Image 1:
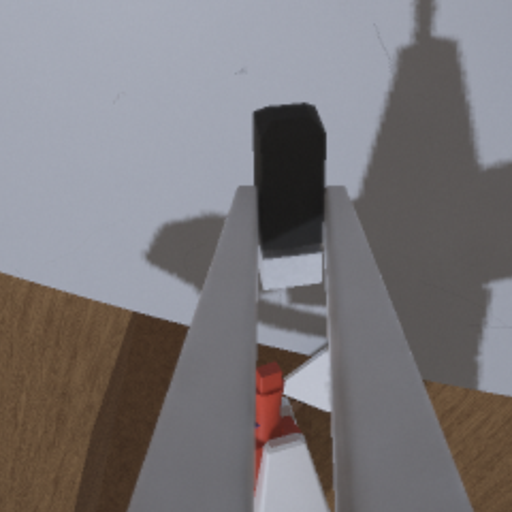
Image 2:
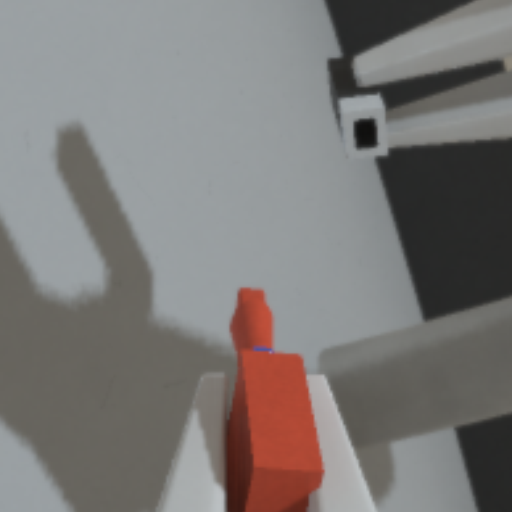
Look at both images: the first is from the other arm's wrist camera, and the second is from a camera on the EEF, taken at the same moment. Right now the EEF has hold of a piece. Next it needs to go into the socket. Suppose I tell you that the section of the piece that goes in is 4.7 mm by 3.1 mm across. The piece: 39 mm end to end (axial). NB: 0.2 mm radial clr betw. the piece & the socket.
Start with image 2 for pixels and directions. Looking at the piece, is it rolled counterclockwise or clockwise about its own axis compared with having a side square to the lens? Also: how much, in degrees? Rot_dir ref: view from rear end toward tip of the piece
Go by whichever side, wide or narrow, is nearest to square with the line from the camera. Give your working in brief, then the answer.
Across its tip, its midline runs from (236, 302) to (261, 305)
Square to the camera, that would run from (236, 305) to (261, 302)
So it's rolled about 15° clockwise
So: 15° clockwise
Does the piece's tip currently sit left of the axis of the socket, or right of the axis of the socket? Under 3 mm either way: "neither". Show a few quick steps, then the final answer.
Tip at (248, 304), socket at (365, 133)
Gap along the axis ≈ 45.2 mm
Pushed straight in, it lands at (240, 149)
Its miss has a component of 126.0 px left
Scale that way ≈ 6.28 px/mm
Offset = 126.0 / 6.28 = 20.1 mm
So: left
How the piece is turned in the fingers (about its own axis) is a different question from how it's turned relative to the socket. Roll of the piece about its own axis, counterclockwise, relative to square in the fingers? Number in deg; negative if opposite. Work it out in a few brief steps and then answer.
Across its tip, its midline runs from (236, 302) to (261, 305)
Square in the fingers, that would run from (235, 304) to (261, 303)
So it's rolled about 8° clockwise
So: -8
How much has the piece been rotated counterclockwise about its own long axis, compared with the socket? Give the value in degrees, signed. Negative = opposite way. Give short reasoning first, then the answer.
Across its tip, its midline runs from (236, 302) to (261, 305)
Matched to the socket, that would run from (236, 306) to (261, 302)
So it's rolled about 16° clockwise
So: -16
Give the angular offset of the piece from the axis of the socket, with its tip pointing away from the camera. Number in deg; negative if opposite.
+2
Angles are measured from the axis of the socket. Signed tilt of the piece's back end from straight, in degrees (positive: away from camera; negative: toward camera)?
-2°
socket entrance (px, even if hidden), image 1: (288, 270)
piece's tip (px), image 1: (268, 369)
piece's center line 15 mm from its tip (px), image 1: (268, 417)
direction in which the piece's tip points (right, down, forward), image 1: [0.02, -0.89, -0.46]
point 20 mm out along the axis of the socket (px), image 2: (383, 190)
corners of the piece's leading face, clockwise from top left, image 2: (238, 286), (264, 288), (258, 321), (233, 319)
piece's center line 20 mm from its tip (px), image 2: (261, 401)
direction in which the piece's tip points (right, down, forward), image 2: [-0.06, -0.46, 0.88]
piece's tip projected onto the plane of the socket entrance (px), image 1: (265, 188)
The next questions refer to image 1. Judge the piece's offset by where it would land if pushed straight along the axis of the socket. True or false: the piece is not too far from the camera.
False
